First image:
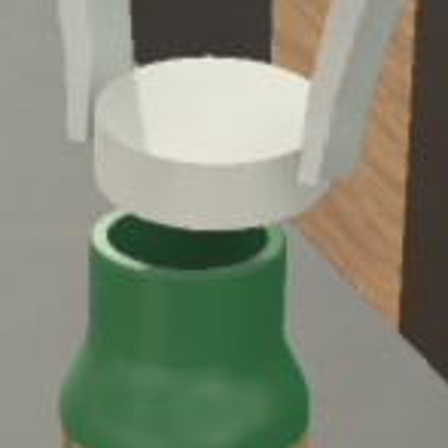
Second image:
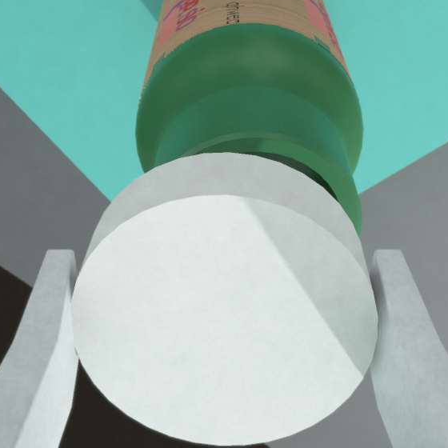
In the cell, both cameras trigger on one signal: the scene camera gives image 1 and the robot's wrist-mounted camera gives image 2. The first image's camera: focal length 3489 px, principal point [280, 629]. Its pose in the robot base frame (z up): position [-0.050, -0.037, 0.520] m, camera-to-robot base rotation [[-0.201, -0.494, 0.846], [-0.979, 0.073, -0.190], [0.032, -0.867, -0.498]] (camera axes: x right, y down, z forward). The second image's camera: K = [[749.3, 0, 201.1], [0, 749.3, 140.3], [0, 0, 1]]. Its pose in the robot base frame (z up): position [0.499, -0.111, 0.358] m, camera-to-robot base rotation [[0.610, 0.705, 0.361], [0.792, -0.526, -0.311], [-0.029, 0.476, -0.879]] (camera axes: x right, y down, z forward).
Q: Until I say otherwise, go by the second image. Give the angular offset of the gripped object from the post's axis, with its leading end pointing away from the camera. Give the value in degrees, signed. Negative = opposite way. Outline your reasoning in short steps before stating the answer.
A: If it were straight, the gripped object would be seen about 39° from end-on
It's seen about 34° from end-on
Its rear end leans 39 - 34 = 5° nearer to the camera, so its leading end points further from the camera
=> 5
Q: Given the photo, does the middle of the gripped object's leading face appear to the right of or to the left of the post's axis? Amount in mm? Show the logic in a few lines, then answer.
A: Leading end at [225, 276], post at [253, 228]
Gap along the axis ≈ 13.7 mm
Pushed straight on, it lands at [225, 227]
Its miss has a component of 28.2 px to the left
Scale that way ≈ 5.59 px/mm
Offset = 28.2 / 5.59 = 5.0 mm
=> 5.0 mm left
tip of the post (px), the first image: [187, 236]
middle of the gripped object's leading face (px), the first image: [212, 175]
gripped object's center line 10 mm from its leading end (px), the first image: [213, 127]
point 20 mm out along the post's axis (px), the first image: [189, 139]
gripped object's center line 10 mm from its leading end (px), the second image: [223, 314]
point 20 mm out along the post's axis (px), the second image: [257, 303]
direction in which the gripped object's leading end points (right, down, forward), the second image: [0.06, -0.41, 0.91]
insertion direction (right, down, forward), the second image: [0.03, -0.48, 0.88]
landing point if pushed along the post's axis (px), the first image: [210, 241]
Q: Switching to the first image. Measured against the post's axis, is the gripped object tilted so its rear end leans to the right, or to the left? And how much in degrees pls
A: 0 deg
